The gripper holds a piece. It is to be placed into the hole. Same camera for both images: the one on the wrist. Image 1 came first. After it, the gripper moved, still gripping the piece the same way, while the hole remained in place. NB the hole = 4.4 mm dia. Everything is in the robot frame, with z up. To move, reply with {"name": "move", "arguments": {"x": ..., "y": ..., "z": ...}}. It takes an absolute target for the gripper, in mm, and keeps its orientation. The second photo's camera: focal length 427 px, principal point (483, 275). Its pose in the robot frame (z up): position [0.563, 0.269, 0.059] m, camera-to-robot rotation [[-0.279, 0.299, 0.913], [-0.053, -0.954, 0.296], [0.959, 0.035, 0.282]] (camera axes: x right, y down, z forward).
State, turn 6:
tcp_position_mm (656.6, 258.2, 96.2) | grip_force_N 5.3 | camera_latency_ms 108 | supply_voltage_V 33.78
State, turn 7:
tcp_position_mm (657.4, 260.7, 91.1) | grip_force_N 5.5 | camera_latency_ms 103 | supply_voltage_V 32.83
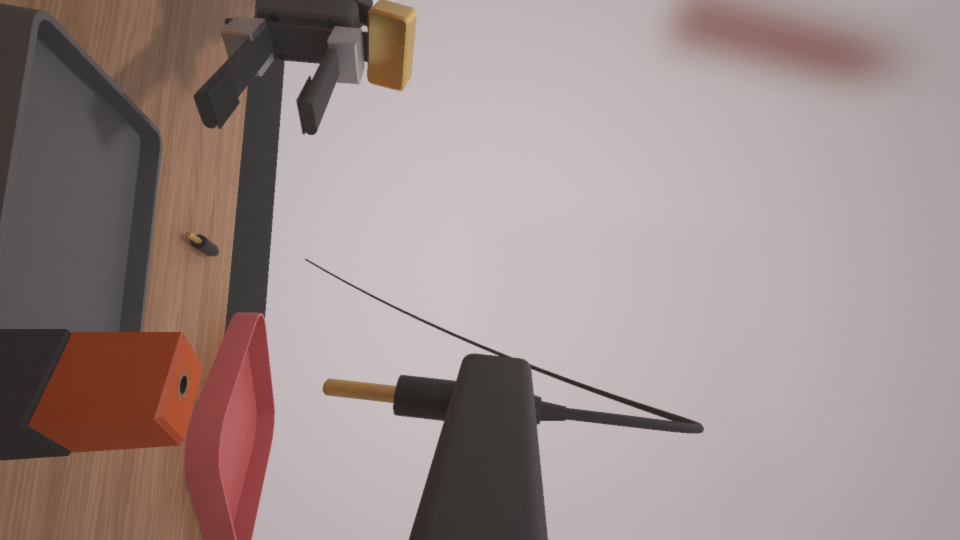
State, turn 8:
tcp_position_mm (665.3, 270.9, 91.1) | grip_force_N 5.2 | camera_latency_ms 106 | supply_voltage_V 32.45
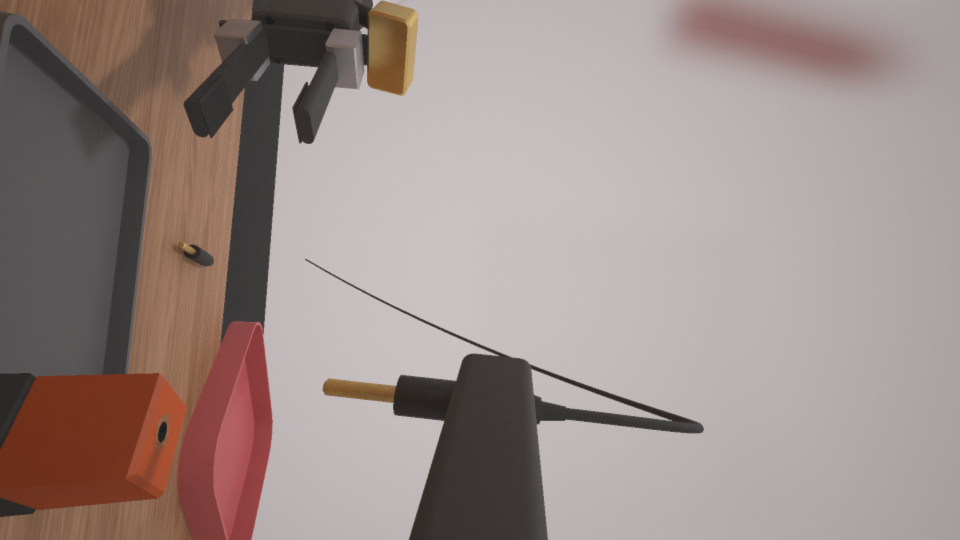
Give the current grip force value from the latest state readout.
5.2 N

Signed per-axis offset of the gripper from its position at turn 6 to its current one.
(8.7, 12.7, -5.1)

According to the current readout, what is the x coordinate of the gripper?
665.3 mm
